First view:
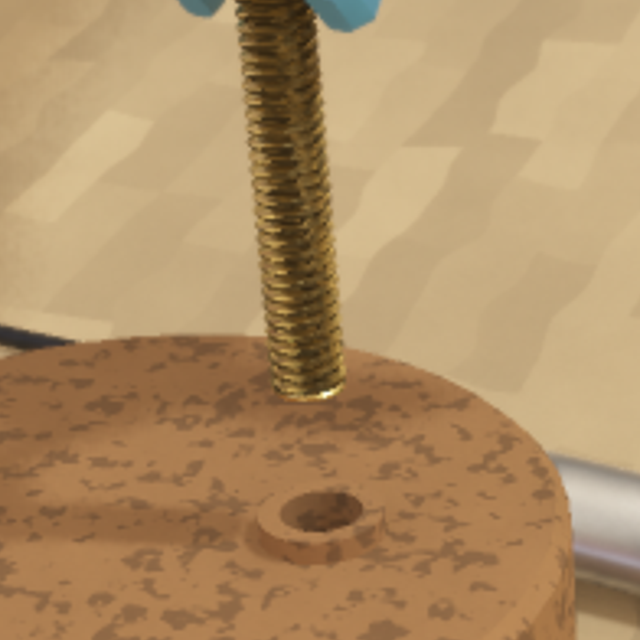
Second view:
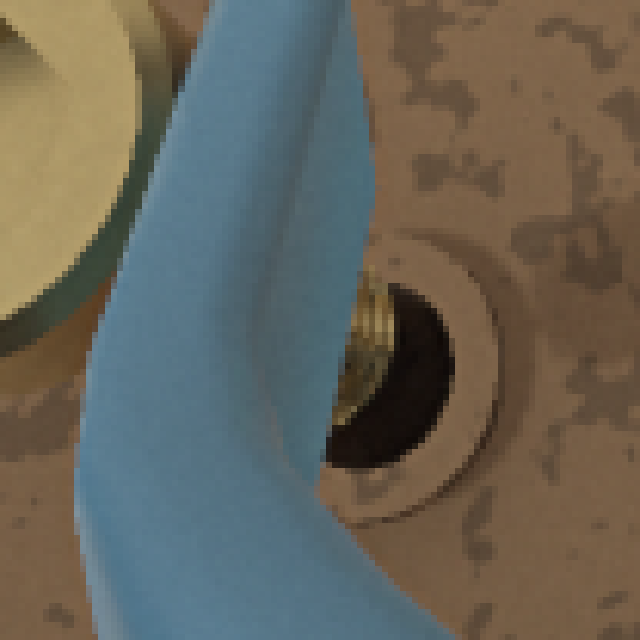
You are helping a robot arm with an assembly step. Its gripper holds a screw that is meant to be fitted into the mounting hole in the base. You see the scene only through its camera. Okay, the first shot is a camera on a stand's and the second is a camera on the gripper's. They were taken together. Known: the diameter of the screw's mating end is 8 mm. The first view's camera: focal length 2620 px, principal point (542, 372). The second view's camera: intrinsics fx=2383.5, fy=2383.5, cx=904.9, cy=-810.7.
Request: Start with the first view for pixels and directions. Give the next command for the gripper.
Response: It's lined up and straight, so slide it straight in.
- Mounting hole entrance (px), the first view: (321, 511)
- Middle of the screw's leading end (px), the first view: (309, 386)
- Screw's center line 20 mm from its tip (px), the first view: (293, 207)
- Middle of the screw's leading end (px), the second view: (312, 340)
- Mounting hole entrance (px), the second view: (368, 374)
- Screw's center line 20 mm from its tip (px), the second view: (209, 282)
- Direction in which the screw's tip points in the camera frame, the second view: [-0.01, 0.53, 0.85]
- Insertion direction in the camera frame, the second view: [-0.01, 0.52, 0.85]
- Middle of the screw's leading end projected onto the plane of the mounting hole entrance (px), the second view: (370, 372)
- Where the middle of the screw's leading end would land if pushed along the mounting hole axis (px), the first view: (320, 511)
